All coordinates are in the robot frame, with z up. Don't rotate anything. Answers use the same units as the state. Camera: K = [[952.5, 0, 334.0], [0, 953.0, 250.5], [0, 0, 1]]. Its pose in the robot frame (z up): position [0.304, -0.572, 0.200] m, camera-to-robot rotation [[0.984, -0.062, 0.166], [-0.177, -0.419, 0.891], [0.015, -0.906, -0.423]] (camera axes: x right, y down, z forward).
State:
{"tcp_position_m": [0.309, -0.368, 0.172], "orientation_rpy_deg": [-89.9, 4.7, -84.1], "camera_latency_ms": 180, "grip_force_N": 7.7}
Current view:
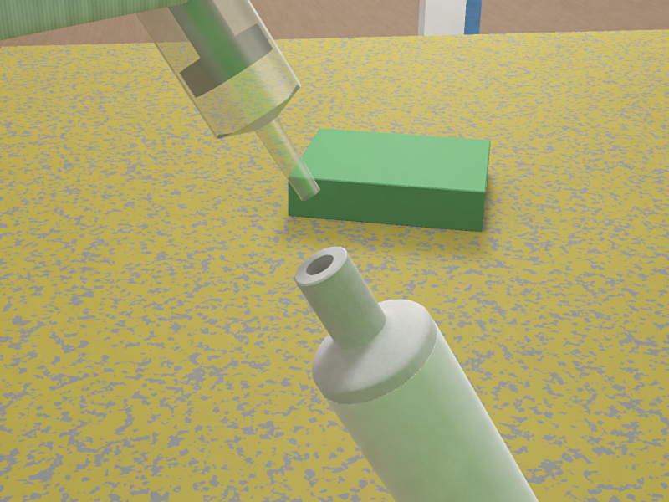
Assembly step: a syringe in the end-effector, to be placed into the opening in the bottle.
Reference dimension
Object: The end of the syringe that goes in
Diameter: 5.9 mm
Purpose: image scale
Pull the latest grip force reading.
7.7 N
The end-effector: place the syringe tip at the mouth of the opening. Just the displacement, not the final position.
[0.001, -0.007, -0.014]
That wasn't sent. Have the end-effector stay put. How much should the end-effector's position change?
[0.000, 0.000, 0.000]
